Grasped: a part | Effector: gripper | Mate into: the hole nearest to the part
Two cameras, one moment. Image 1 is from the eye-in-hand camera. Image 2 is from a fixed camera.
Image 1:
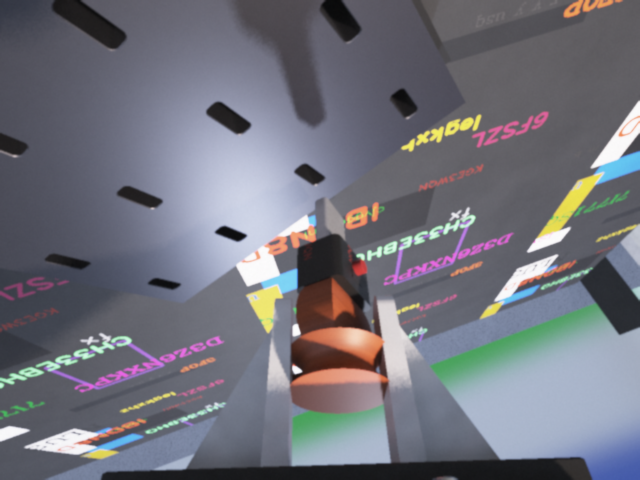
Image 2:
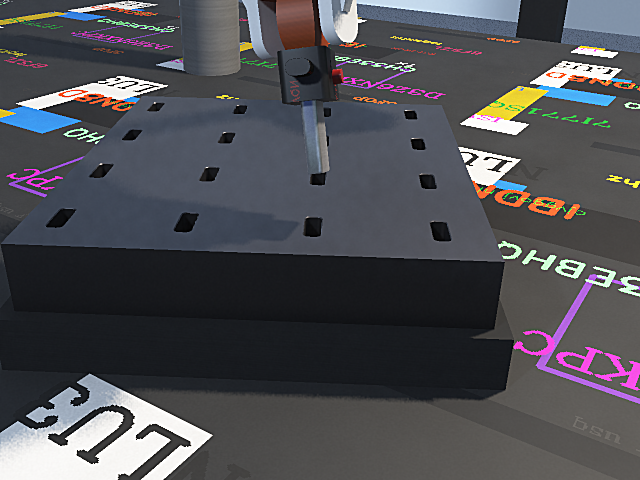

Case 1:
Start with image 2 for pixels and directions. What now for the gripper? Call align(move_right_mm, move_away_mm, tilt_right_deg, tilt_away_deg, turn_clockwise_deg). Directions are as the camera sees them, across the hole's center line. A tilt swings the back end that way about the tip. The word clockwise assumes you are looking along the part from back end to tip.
align(-1.5, -0.6, 7, -19, -7)
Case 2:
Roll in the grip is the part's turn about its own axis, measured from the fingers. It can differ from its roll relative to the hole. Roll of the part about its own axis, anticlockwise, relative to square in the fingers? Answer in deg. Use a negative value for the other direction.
29
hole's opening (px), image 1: (310, 175)
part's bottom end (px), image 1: (329, 210)
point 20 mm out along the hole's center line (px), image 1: (329, 221)
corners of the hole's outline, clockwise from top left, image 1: (292, 171), (304, 162), (326, 178), (315, 186)
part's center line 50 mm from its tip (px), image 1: (338, 354)
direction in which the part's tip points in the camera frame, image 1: [-0.03, -0.75, 0.66]
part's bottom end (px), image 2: (319, 172)
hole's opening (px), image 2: (312, 226)
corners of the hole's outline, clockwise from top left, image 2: (305, 216), (322, 217), (320, 236), (303, 236)
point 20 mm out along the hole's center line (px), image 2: (314, 163)
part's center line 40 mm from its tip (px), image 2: (304, 30)
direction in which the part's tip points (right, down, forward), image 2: [0.10, 0.99, 0.14]
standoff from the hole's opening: 17.0 mm
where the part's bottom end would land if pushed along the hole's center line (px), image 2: (317, 225)
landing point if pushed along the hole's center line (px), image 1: (312, 171)
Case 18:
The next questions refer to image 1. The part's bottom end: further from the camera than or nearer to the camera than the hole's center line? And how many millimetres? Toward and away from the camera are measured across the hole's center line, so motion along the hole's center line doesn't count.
nearer, 1.2 mm
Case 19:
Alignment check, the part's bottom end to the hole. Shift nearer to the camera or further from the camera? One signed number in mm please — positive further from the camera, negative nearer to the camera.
1.2
